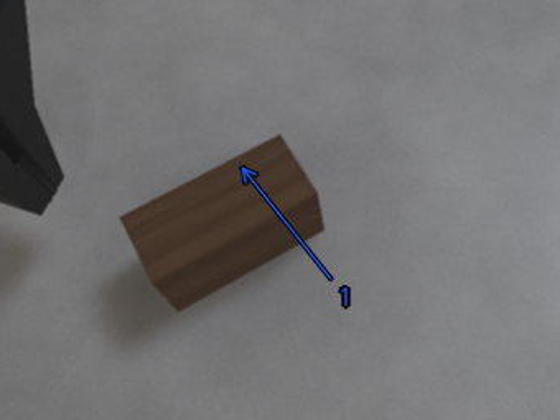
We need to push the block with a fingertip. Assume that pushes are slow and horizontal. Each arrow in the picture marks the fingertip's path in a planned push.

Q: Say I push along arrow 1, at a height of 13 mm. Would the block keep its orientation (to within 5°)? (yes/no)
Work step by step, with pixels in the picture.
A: The push goes from (330, 278) to (242, 168).
In the picture, it goes mostly up.
The center of mass is at (228, 224).
The push's line passes right of the center of mass.
Pushing up, right of the center of mass, turns it counterclockwise.
Answer: no
